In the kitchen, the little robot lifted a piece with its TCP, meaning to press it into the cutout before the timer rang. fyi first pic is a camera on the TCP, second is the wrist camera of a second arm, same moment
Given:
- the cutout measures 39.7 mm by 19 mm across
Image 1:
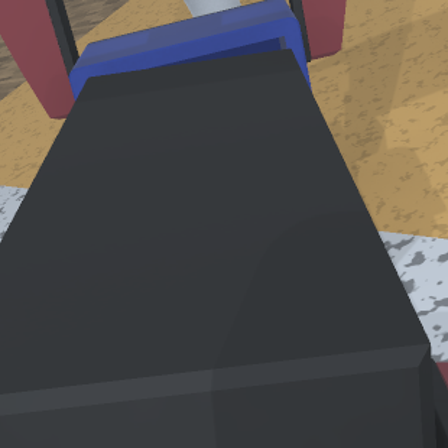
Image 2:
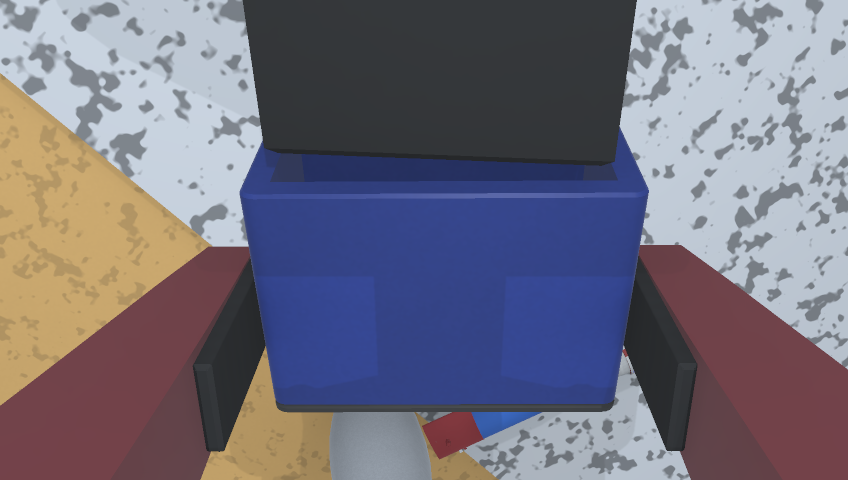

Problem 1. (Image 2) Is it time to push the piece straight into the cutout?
Not yet. Turn the piece 5.2° counterclockwise, as seen from its rear end. Then slide it straight in.
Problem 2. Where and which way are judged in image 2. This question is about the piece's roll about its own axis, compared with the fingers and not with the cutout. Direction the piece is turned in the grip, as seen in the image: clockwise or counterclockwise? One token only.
counterclockwise
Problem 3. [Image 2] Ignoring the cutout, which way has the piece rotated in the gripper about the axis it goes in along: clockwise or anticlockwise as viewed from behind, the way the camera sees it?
anticlockwise
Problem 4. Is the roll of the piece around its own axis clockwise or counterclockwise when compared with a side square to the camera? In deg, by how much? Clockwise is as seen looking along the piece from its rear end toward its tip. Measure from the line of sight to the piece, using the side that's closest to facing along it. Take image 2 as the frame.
clockwise, 5.1°
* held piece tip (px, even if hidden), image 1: (195, 109)
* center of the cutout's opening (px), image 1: (195, 107)
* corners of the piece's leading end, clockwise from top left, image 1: (95, 81), (285, 54), (293, 138), (109, 163)
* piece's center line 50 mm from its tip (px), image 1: (193, 176)
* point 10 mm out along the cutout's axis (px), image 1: (195, 118)
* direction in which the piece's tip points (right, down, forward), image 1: [0.03, -0.40, 0.92]
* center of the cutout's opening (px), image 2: (443, 144)
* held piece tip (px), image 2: (443, 128)
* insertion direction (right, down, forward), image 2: [0.01, 0.84, 0.55]
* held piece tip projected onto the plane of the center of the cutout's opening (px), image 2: (443, 143)
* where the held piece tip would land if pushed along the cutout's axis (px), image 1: (195, 107)
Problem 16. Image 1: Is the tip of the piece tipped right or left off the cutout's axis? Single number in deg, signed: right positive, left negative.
0.2
